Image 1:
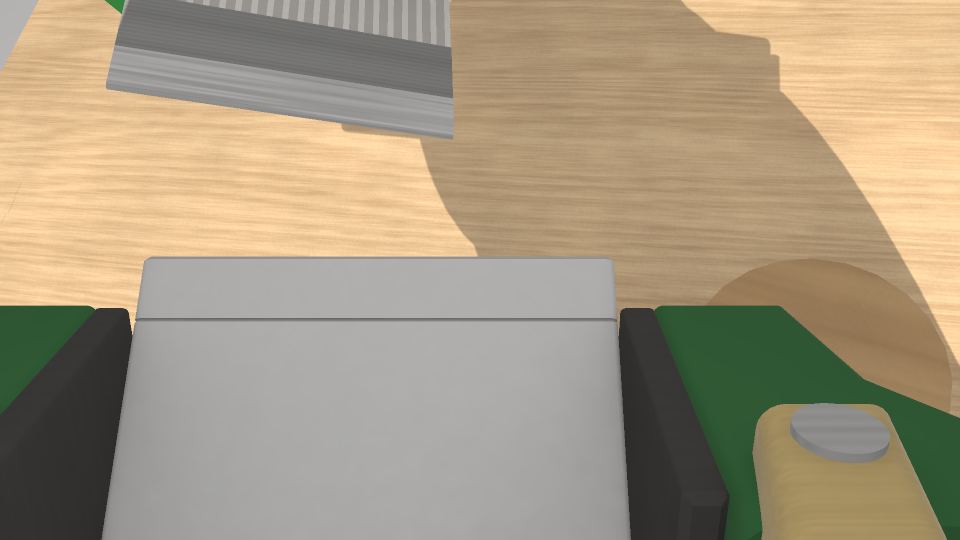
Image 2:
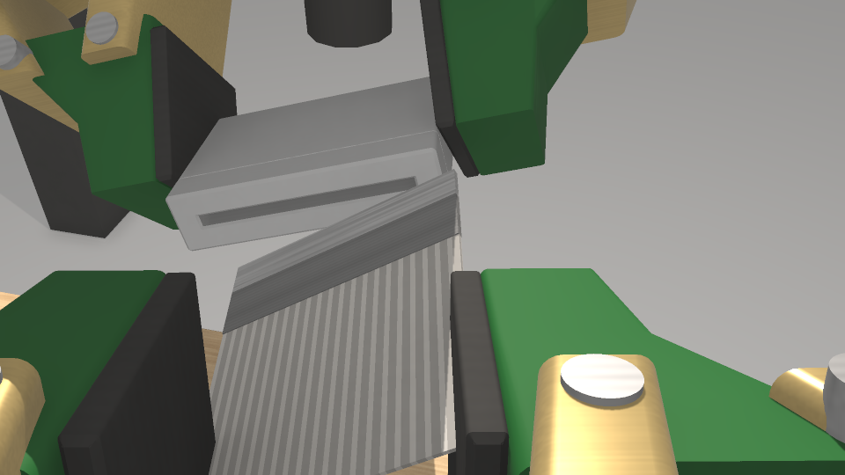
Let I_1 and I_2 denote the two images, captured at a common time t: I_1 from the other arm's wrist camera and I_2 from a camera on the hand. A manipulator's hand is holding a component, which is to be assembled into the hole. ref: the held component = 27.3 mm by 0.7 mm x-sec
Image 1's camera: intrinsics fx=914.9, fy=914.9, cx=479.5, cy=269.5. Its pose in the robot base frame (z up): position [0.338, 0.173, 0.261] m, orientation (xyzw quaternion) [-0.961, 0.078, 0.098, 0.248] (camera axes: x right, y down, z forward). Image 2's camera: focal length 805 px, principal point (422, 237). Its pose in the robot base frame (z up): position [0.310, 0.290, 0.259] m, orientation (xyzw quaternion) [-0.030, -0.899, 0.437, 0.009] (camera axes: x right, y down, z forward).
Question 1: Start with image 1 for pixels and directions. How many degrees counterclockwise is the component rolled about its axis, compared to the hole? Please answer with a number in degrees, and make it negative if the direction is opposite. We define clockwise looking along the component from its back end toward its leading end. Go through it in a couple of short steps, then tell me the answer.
Across its leading end, its midline runs from (112, 87) to (447, 136)
Matched to the hole, that would run from (122, 118) to (452, 107)
So it's rolled about 16° counterclockwise
=> 16

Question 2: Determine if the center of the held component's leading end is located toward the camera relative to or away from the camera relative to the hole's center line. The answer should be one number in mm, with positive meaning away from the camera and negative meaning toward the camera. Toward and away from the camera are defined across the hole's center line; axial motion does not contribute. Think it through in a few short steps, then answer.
Image 1: leading end at (287, 112), hole at (384, 275)
Image 2: leading end at (342, 222), hole at (305, 203)
Let g be the gap along the axis, d the offset away from image 1's camera, and s the offset to the right in image 1
s ≈ -8.3 mm
In image 1 it looks 12.6 mm out along the axis: 0.93 g - 0.37 d - 0.02 s = 12.6
In image 2 it looks 0.5 mm out along the axis: 0.54 g + 0.59 d + 0.6 s = 0.5
Solving: g = 12.5 mm, d = -2.2 mm
=> -2.2

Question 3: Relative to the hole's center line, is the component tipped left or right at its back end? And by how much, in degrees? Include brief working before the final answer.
Leading end at (287, 112)
10 mm back along its center line: (295, 23)
If it were straight, that would be at (297, 10)
The difference has a component of 1.6 px left
At about 12.06 px/mm, that's 1.6 / 12.06 = 0.1 mm
Its back end leans asin(0.1 / 10) = 1° that way, so its leading end points right
=> left, 1°

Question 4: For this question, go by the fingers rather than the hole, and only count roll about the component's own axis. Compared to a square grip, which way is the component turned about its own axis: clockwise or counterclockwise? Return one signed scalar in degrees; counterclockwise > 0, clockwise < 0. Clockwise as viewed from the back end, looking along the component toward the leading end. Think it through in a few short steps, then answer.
Across its leading end, its midline runs from (112, 87) to (447, 136)
Square in the fingers, that would run from (139, 143) to (446, 80)
So it's rolled about 29° counterclockwise
=> 29

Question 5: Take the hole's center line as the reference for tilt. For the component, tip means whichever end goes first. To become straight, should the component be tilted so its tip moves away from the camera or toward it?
It should be tilted so its tip moves away from the camera.

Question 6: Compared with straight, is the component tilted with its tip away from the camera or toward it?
It's tilted with its tip toward the camera.

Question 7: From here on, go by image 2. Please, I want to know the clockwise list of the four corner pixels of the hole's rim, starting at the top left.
(197, 217), (413, 178), (417, 189), (202, 227)

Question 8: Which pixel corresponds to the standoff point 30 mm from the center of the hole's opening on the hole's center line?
(243, 366)

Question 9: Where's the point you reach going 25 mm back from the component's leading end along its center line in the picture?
(322, 414)

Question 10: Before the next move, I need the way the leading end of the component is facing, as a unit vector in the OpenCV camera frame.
[-0.01, -0.65, 0.76]

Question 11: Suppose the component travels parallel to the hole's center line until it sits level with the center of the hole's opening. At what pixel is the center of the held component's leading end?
(358, 167)

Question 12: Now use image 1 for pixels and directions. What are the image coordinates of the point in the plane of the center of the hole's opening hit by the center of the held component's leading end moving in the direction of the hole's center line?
(274, 257)

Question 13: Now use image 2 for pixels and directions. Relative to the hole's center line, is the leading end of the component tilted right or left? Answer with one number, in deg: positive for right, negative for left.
-7

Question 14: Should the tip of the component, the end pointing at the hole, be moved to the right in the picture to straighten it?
Yes
